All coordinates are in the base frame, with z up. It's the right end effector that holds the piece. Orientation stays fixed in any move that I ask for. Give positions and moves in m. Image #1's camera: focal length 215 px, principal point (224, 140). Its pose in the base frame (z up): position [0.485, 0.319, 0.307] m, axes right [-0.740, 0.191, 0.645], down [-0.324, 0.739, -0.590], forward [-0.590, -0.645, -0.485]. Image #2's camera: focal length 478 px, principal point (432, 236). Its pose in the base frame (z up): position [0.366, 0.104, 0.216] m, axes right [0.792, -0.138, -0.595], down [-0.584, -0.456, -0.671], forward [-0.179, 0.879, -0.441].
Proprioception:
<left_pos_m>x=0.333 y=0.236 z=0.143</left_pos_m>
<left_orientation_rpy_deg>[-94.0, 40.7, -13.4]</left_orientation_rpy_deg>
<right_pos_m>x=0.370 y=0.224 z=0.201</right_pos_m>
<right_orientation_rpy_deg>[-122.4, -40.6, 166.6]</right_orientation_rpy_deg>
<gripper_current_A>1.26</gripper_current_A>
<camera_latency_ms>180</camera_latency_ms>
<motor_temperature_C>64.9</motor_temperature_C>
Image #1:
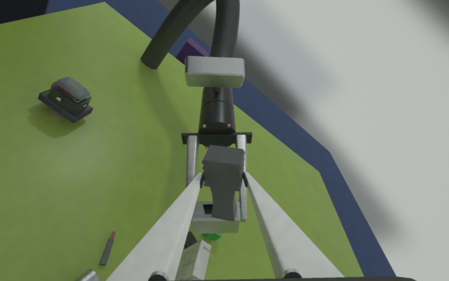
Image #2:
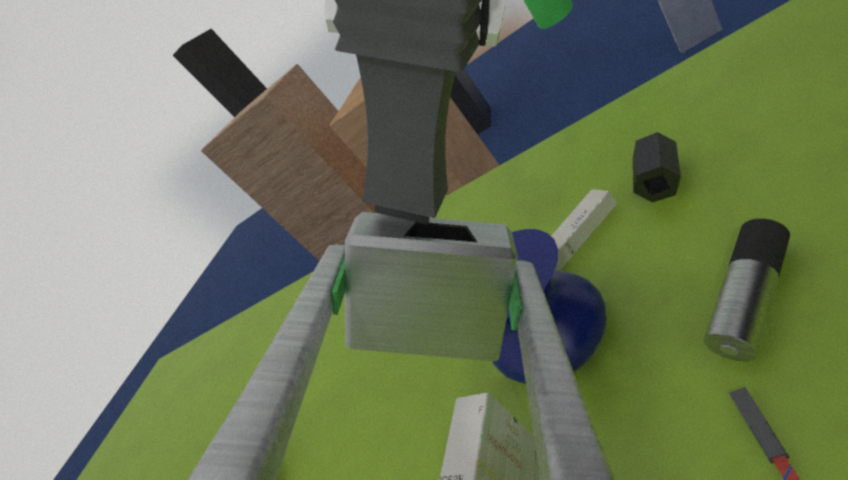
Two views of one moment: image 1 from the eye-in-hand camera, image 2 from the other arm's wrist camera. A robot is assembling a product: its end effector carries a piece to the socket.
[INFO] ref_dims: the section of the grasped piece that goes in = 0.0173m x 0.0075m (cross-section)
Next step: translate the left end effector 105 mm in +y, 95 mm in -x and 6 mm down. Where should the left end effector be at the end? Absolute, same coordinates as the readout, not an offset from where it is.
x=0.238 y=0.341 z=0.137

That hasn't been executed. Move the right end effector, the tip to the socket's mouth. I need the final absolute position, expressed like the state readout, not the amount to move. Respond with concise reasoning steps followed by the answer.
Now at x=0.370 y=0.224 z=0.201
Move by x=0.006 y=-0.010 z=-0.007
x: 0.370 + 0.006 = 0.376
y: 0.224 - 0.010 = 0.214
z: 0.201 - 0.007 = 0.194
So: x=0.376 y=0.214 z=0.194
